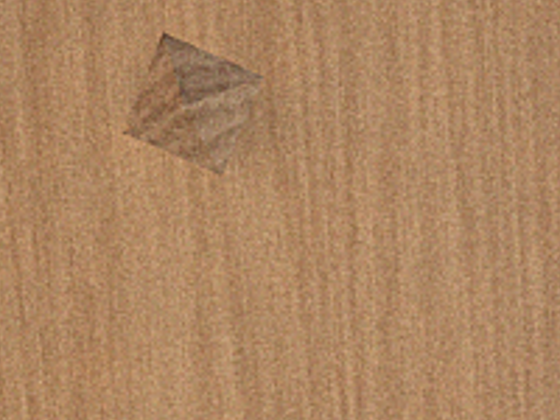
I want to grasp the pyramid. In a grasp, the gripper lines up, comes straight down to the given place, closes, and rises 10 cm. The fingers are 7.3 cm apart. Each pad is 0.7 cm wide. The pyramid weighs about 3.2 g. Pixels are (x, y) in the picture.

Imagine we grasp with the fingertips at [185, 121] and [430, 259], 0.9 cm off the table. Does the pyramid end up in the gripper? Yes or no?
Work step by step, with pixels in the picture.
Way in: a finger hits the pyramid at [178, 108].
Answer: No
